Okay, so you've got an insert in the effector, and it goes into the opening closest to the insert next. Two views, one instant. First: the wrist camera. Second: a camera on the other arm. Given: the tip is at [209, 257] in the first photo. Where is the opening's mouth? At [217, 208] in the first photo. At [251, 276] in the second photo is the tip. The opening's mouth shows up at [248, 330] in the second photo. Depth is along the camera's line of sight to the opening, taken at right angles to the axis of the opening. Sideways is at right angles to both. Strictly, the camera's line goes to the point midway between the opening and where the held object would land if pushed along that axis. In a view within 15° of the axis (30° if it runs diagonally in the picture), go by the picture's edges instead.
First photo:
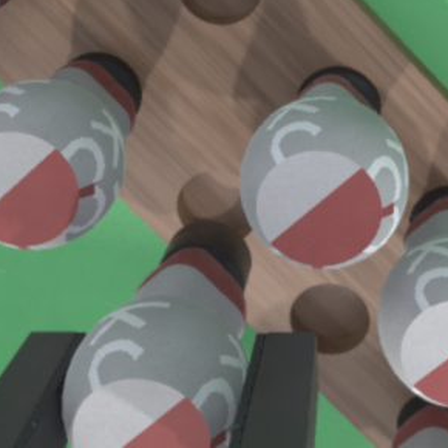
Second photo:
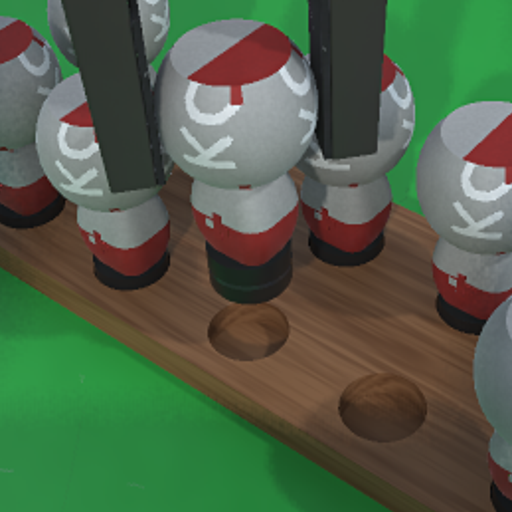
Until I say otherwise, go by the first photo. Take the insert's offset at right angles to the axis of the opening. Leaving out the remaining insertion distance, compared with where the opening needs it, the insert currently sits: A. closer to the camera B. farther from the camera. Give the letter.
B

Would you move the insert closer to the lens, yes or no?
Yes
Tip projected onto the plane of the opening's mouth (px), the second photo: [256, 334]
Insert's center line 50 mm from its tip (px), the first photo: [146, 425]

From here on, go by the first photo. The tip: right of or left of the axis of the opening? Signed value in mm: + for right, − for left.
2
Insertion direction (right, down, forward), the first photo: [0.06, -0.25, 0.97]
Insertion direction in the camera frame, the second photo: [0.05, 0.71, 0.71]
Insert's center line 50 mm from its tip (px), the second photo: [232, 67]
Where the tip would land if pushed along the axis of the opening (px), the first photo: [225, 216]
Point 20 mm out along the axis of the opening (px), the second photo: [241, 262]

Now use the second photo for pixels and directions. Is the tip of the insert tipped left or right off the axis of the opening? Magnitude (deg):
0°
